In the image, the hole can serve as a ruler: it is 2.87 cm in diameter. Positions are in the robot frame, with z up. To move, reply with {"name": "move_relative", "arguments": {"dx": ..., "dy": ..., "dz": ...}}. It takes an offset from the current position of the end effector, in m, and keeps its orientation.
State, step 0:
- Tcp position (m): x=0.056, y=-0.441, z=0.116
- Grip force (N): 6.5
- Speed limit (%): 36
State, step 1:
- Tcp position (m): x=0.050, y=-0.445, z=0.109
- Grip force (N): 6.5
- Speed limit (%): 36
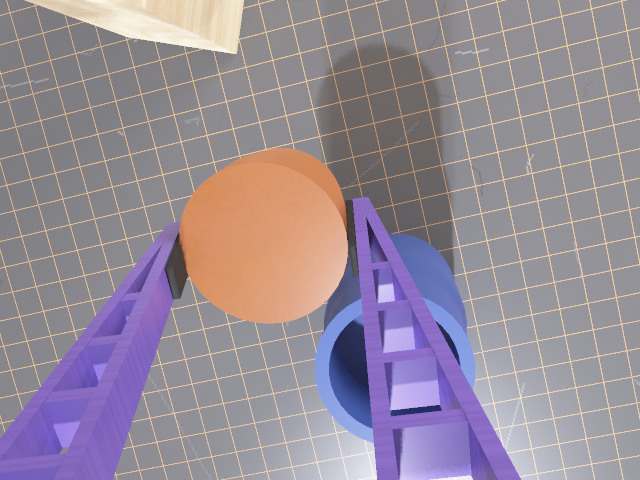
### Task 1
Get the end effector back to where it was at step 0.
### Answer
{"name": "move_relative", "arguments": {"dx": 0.006, "dy": 0.004, "dz": 0.007}}
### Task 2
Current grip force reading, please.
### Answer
6.5 N
